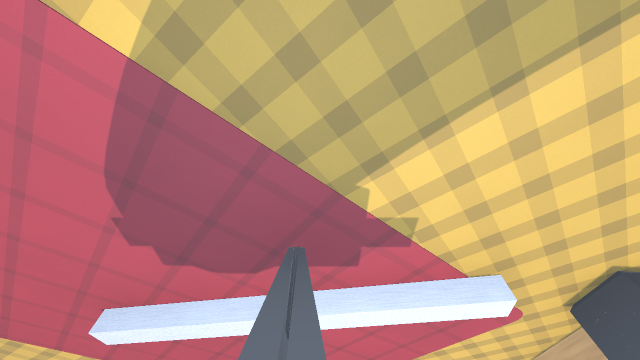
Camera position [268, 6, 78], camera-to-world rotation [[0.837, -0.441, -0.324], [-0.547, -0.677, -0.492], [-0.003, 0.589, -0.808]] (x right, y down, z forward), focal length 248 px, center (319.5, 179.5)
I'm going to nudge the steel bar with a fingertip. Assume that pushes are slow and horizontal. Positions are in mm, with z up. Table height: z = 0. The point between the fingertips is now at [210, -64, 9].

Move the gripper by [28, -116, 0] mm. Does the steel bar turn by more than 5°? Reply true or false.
true

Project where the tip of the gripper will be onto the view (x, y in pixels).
[442, 334]
